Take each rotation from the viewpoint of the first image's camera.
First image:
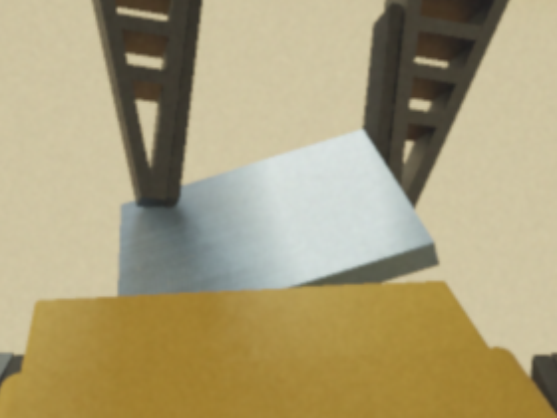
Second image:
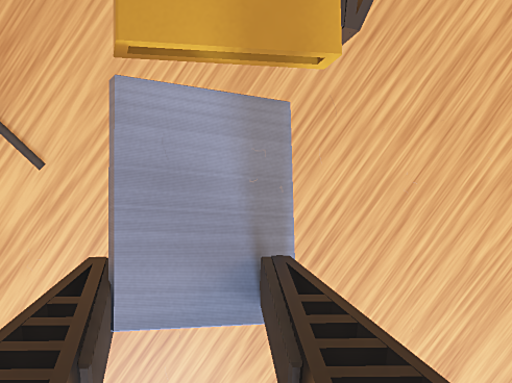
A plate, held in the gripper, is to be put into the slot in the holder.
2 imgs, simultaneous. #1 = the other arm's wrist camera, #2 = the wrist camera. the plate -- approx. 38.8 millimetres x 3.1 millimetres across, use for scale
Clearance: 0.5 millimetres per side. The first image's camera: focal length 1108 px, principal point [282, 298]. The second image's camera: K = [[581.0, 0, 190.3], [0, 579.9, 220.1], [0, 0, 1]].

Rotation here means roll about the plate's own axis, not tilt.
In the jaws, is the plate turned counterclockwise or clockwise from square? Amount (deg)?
26 degrees counterclockwise
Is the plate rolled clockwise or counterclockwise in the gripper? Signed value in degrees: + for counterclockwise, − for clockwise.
26
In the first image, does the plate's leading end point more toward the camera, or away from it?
toward
